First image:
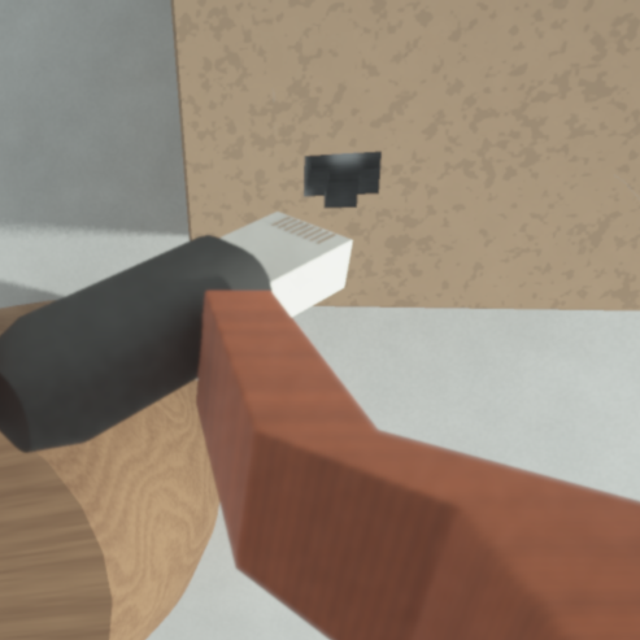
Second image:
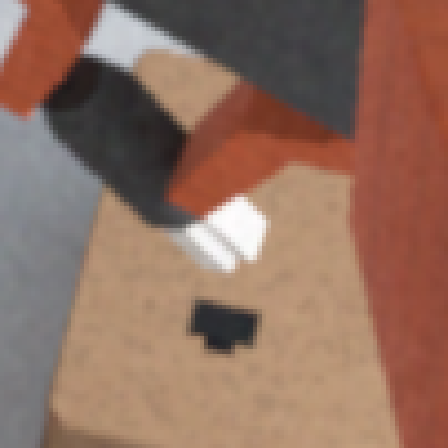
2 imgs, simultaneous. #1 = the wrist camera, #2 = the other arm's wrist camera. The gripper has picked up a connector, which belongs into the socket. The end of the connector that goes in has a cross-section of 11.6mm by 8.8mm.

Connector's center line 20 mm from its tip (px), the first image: (200, 304)
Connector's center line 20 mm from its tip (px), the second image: (166, 177)
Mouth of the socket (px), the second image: (224, 323)
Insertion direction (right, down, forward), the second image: [-0.03, 0.47, 0.88]
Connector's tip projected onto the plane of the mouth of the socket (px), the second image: (210, 319)
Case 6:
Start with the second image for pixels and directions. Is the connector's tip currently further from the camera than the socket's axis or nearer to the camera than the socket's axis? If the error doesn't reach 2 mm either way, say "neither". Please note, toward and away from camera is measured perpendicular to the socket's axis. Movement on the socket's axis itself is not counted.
neither
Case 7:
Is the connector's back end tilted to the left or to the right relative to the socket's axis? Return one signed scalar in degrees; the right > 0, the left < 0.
-34
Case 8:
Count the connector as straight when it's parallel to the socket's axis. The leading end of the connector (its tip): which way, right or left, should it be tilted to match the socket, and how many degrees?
Left, 34°
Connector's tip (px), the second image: (228, 239)
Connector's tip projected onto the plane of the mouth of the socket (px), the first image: (326, 174)
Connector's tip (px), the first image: (311, 247)
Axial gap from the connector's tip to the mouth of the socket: 32.7 mm
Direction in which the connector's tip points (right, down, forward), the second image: [0.52, 0.50, 0.69]
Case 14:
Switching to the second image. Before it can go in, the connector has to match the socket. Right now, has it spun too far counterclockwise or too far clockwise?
clockwise
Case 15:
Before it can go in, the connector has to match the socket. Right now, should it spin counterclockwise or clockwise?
counterclockwise
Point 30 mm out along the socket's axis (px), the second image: (241, 251)
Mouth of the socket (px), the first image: (341, 174)
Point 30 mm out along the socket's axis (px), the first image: (331, 240)
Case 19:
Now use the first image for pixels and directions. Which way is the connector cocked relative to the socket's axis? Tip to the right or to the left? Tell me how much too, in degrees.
33° right
